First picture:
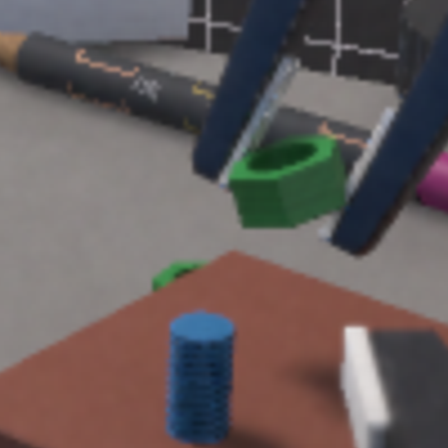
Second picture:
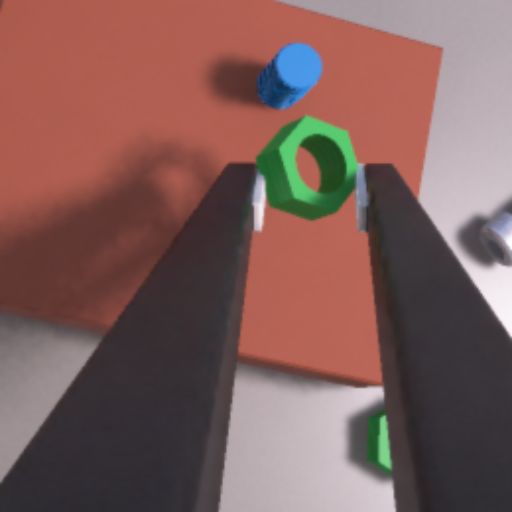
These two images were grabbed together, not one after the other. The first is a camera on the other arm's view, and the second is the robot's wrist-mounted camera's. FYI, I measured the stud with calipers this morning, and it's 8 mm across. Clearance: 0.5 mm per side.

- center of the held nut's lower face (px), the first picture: (296, 208)
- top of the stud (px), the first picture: (202, 325)
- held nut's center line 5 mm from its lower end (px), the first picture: (286, 171)
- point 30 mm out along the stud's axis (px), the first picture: (214, 89)
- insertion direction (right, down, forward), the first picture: [-0.02, 0.90, 0.44]
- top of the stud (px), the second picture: (299, 65)
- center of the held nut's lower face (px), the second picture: (295, 174)
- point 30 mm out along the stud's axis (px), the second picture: (357, 4)
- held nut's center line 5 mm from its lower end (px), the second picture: (314, 166)
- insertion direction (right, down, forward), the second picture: [-0.26, 0.20, 0.95]
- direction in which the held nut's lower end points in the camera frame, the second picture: [-0.55, 0.23, 0.81]
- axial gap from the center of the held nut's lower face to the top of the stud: 8 mm
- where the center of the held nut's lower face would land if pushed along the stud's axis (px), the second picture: (281, 184)
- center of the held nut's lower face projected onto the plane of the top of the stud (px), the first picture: (292, 270)
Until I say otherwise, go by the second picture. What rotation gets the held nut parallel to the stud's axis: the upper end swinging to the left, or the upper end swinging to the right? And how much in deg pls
left, 18°
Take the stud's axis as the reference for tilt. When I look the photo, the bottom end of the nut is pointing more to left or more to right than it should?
left
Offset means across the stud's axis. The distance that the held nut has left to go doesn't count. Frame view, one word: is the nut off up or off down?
down
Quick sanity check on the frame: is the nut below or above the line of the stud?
Below
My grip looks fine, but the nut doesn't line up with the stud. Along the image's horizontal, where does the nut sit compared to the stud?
To the left of it.
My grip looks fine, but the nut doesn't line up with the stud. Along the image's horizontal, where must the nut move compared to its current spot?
To the right of it.
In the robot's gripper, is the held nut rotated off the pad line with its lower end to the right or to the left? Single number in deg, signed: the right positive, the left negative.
-34
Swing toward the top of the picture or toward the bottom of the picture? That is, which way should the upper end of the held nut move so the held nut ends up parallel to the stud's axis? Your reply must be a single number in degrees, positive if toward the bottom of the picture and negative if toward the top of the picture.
3
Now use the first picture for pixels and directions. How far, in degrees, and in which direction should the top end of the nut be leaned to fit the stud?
18° to the right
